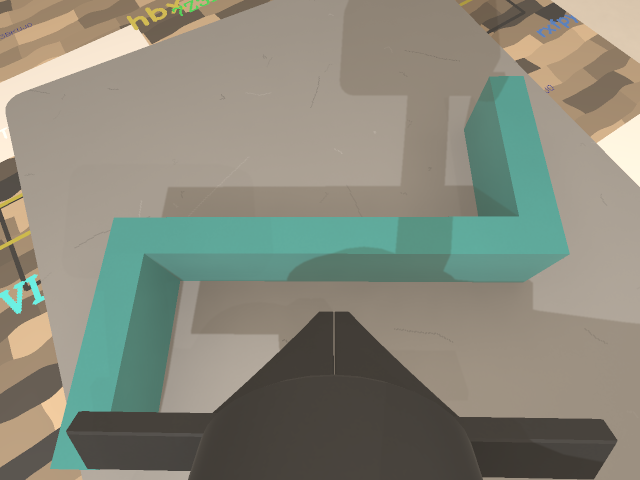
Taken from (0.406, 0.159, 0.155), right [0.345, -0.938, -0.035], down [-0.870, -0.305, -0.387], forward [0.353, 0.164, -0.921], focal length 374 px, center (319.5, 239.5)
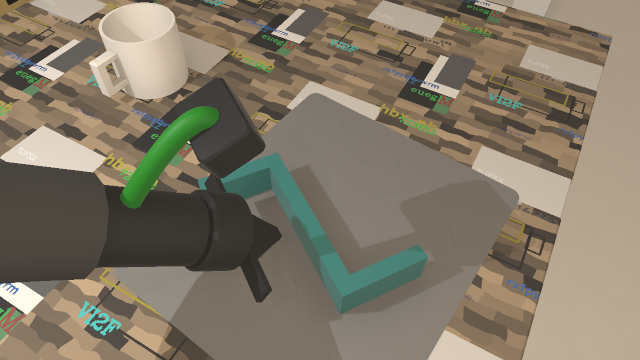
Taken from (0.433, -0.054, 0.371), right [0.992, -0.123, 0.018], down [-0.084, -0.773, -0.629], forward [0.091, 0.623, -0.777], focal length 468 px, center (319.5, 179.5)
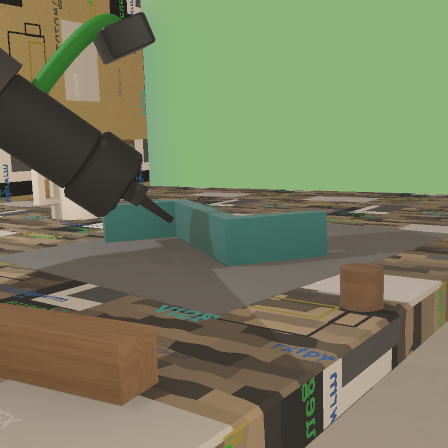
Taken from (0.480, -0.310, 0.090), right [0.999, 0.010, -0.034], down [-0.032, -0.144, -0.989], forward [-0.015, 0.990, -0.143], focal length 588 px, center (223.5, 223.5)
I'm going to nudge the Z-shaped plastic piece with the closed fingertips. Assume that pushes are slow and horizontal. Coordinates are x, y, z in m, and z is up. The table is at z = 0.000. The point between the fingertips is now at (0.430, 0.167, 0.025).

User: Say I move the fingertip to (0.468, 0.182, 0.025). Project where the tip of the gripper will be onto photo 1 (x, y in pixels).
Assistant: (331, 210)

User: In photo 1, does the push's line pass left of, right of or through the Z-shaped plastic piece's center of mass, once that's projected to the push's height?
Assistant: Through it

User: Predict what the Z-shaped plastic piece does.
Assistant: It slides along with almost no turn.

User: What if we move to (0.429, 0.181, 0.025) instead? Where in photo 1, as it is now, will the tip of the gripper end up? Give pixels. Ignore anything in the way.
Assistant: (297, 305)

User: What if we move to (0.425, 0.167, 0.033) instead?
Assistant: (329, 325)

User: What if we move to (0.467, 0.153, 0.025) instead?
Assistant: (402, 236)

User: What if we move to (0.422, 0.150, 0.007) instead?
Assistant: (370, 362)

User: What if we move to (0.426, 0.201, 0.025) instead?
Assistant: (241, 295)
